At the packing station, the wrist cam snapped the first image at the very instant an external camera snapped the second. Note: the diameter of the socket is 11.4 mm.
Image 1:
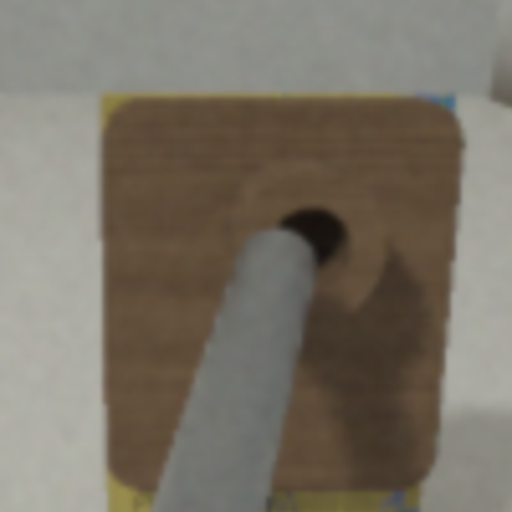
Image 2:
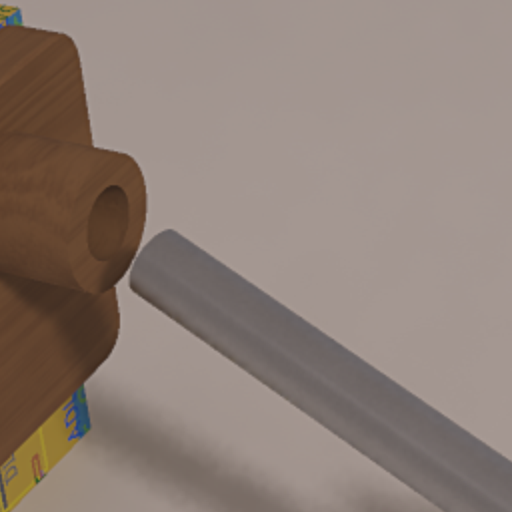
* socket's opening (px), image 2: (108, 223)
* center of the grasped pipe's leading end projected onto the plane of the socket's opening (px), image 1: (268, 253)
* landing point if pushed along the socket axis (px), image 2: (87, 246)
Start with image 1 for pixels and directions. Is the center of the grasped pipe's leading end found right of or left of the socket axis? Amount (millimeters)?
5.7 mm left
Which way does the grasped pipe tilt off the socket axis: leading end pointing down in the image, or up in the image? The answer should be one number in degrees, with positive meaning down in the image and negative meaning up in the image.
-16
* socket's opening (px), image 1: (310, 249)
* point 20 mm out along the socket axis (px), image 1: (328, 275)
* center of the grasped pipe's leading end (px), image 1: (275, 267)
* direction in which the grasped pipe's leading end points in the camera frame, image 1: [0.19, -0.62, 0.76]
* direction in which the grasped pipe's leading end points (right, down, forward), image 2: [-0.73, -0.53, 0.42]
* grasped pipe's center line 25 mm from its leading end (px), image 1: (249, 363)
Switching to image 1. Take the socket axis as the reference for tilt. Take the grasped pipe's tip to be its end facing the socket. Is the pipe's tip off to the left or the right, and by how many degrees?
The right, 11°
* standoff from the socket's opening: 11.3 mm
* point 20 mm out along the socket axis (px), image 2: (226, 249)
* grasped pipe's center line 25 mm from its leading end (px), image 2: (286, 353)
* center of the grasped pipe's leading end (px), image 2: (154, 261)
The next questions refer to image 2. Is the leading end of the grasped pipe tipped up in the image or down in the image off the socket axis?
up
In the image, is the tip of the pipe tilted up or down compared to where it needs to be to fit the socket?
up
